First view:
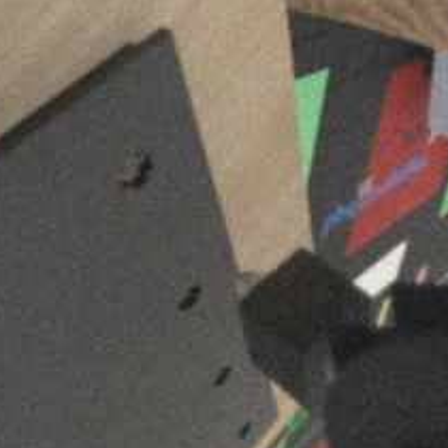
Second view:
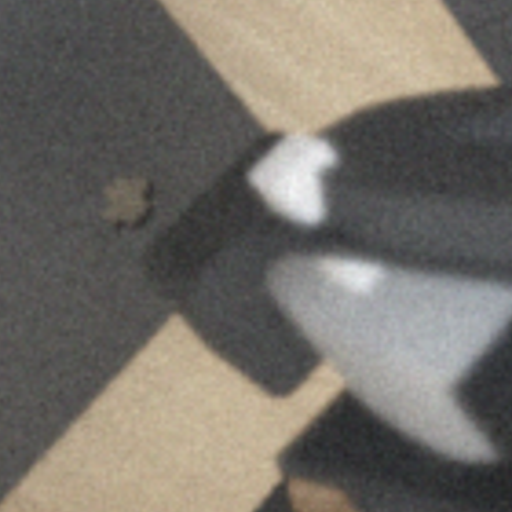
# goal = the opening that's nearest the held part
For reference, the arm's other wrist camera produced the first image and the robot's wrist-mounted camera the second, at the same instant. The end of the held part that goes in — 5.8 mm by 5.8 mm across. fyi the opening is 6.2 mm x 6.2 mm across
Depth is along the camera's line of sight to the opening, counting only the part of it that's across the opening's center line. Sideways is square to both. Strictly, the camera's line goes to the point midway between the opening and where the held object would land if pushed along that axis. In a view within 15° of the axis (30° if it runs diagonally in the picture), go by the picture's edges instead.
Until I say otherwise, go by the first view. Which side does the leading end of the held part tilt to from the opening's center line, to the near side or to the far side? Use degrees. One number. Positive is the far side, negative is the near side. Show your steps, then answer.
Leading end at (242, 279)
10 mm back along its center line: (297, 323)
If it were straight, that would be at (301, 319)
The difference has a component of 1.2 px to the near side
At about 2.93 px/mm, that's 1.2 / 2.93 = 0.4 mm
Its back end leans asin(0.4 / 10) = 2° that way, so its leading end points to the far side
Final answer: 2
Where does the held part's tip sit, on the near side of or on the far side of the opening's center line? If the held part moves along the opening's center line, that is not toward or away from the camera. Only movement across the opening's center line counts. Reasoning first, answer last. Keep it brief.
The first view: leading end at (242, 279), opening at (137, 172)
The second view: leading end at (216, 225), opening at (130, 202)
Let g be the gap along the axis, d the offset away from the first view's camera, and s the offset downward in the first view
s ≈ 4.7 mm
In the first view it looks 18.6 mm out along the axis: 0.76 g + 0.64 d - 0.02 s = 18.6
In the second view it looks -2.2 mm across the axis (down is positive): 0.99 d + 0.17 s = -2.2
Solving: g = 27.1 mm, d = -3.0 mm
Final answer: Near side
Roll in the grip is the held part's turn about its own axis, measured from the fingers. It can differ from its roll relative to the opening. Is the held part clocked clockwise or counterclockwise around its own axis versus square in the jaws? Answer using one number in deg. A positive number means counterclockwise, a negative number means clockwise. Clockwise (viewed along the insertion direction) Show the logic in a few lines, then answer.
Across its leading end, its midline runs from (235, 285) to (249, 273)
Square in the fingers, that would run from (235, 281) to (248, 277)
So it's rolled about 30° counterclockwise
Final answer: 30
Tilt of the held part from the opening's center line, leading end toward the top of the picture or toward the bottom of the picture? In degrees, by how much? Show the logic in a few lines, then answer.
Leading end at (242, 279)
10 mm back along its center line: (297, 323)
If it were straight, that would be at (301, 319)
The difference has a component of 5.7 px toward the bottom of the picture
At about 8.09 px/mm, that's 5.7 / 8.09 = 0.7 mm
Its back end leans asin(0.7 / 10) = 4° that way, so its leading end points toward the top of the picture
Final answer: 4° up
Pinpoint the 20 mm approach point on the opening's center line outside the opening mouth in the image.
(232, 231)
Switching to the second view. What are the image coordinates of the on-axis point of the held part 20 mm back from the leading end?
(332, 281)
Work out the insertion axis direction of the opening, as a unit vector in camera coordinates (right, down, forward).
[-0.41, -0.07, 0.91]
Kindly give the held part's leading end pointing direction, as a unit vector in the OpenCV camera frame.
[-0.37, 0.00, 0.93]
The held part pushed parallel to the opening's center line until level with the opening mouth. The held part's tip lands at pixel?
(105, 161)
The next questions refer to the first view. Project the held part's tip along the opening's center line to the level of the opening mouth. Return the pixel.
(109, 190)
